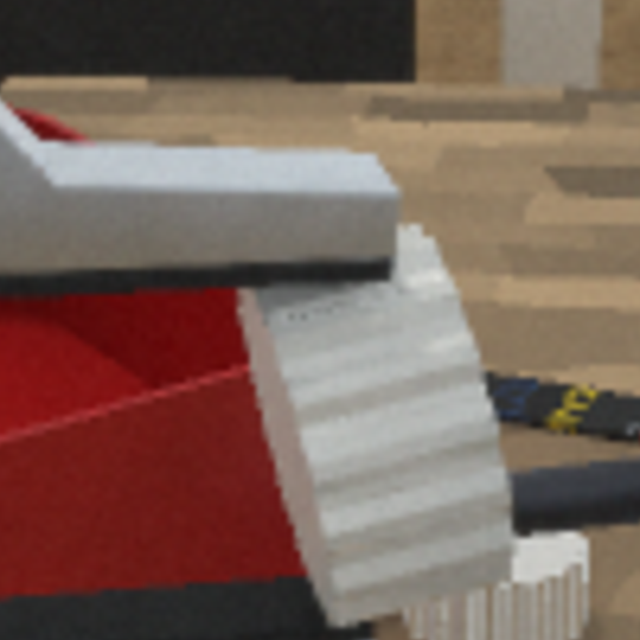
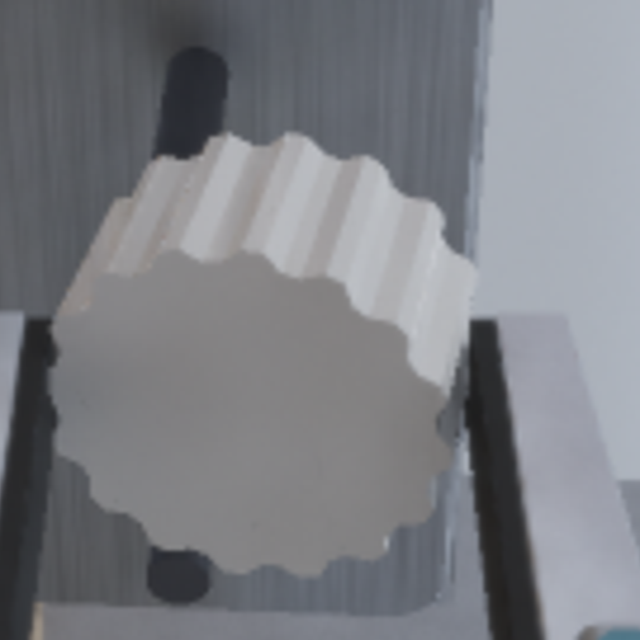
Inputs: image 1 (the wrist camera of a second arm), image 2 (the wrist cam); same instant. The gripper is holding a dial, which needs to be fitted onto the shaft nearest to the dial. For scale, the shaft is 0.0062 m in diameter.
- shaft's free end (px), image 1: (506, 505)
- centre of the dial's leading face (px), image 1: (460, 405)
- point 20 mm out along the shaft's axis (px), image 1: (295, 529)
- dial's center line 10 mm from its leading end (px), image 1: (354, 433)
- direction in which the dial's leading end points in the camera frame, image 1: [0.96, -0.26, 0.10]
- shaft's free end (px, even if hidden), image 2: (169, 270)
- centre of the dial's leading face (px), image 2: (286, 297)
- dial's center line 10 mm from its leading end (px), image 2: (260, 370)
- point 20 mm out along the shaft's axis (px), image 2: (146, 421)
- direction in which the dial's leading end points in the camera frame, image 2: [0.22, -0.54, 0.81]
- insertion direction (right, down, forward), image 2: [0.05, -0.55, 0.83]
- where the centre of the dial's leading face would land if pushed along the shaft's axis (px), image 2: (288, 267)
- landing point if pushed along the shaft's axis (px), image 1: (506, 400)
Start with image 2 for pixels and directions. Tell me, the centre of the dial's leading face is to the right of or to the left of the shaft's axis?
right
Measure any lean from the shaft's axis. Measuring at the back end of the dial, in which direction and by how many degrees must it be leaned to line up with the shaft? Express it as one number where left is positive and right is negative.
-9.6°
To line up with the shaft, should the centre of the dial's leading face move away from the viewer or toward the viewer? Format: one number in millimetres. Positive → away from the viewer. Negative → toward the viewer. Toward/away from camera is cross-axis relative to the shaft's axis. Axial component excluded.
1.7
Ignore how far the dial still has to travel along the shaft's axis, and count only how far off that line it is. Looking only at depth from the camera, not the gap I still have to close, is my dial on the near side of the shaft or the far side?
It's on the near side.
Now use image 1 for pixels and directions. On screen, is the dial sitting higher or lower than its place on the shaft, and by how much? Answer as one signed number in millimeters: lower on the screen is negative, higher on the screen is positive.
+9.5 mm
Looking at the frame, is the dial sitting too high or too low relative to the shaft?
Too high
